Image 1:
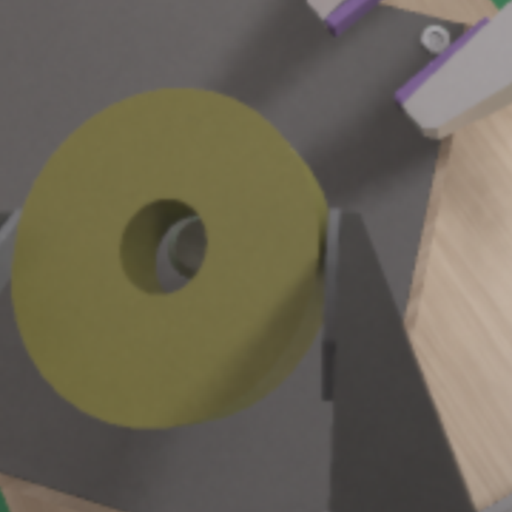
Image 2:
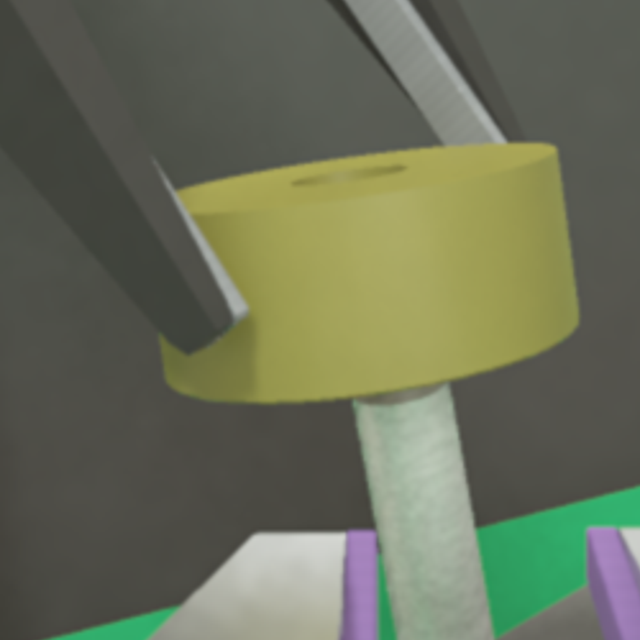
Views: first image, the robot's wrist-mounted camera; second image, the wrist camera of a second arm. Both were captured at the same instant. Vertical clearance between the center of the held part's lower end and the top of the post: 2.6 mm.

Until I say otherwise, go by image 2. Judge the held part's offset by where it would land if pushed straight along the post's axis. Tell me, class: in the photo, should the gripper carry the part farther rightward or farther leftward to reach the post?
It should carry it farther rightward.
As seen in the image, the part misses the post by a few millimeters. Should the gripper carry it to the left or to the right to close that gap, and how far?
To the right, 2 mm
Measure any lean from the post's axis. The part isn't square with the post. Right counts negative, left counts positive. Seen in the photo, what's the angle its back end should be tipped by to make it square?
2°
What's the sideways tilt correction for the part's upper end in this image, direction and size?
Left, 2°
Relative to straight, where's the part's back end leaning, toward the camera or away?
It's leaning away from the camera.
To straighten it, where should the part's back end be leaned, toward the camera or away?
It should be leaned toward the camera.
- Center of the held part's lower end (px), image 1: (195,259)
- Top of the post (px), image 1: (198,243)
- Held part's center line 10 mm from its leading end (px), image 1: (176,251)
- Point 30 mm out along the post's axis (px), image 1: (167,200)
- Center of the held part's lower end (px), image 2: (372,344)
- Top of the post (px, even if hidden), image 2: (397,373)
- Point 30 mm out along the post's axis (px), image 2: (341,64)
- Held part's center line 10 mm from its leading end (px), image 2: (358,241)
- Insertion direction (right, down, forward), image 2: [0.17, 0.97, 0.15]
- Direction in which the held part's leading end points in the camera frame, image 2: [0.14, 0.99, 0.03]
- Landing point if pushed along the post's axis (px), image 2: (377,370)
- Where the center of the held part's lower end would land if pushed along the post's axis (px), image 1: (197,262)
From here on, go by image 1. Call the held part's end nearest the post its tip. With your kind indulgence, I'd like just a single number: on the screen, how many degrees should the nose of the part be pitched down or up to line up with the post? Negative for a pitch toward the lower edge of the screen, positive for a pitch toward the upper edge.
-3°
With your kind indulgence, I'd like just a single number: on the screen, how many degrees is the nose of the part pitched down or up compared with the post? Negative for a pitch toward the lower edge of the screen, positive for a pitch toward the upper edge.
+3°
